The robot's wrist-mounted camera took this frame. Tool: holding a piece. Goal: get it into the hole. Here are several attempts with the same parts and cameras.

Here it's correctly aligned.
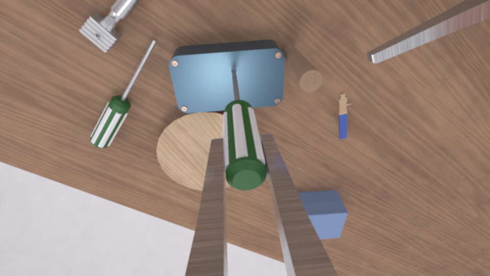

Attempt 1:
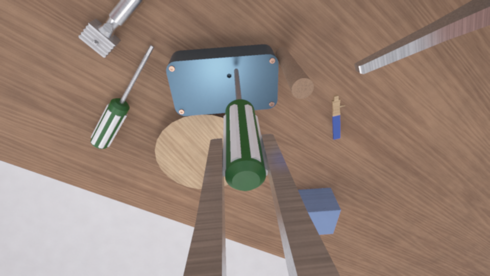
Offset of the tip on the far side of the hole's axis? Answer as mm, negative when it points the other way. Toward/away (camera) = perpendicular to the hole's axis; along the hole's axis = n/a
-7.1
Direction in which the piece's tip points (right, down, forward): [-0.06, -0.58, 0.81]

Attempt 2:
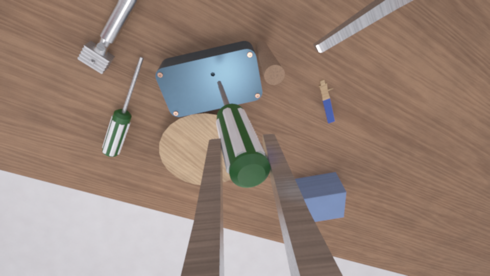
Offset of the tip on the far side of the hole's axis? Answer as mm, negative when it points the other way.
-3.8
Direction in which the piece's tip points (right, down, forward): [-0.19, -0.49, 0.85]

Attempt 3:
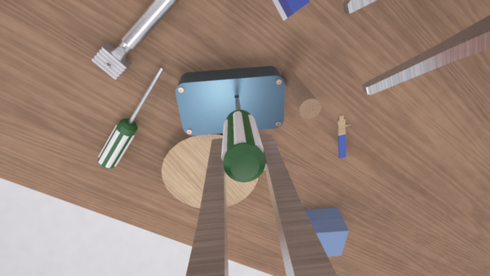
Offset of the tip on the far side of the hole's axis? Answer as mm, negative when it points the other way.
1.1
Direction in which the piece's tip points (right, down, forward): [-0.05, -0.36, 0.93]

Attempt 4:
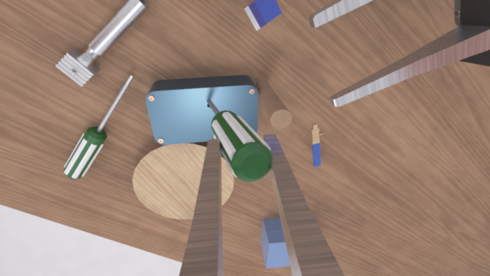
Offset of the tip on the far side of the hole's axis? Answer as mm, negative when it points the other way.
-4.6
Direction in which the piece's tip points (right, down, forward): [-0.28, -0.34, 0.90]

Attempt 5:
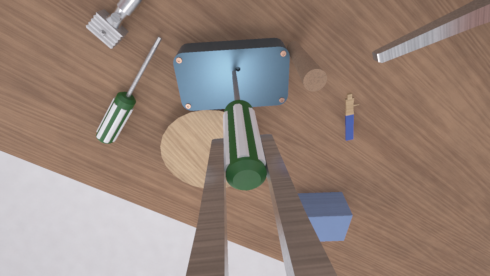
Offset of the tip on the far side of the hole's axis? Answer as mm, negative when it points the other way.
1.9
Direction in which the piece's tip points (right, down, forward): [-0.08, -0.57, 0.82]

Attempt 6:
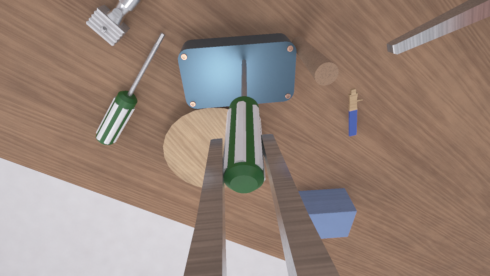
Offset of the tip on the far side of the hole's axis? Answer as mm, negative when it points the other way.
-3.0
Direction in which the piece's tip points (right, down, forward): [0.00, -0.64, 0.77]

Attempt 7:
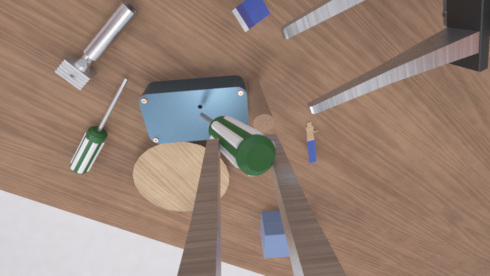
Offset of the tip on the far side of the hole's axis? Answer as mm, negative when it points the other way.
0.9
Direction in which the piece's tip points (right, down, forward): [-0.34, -0.22, 0.91]
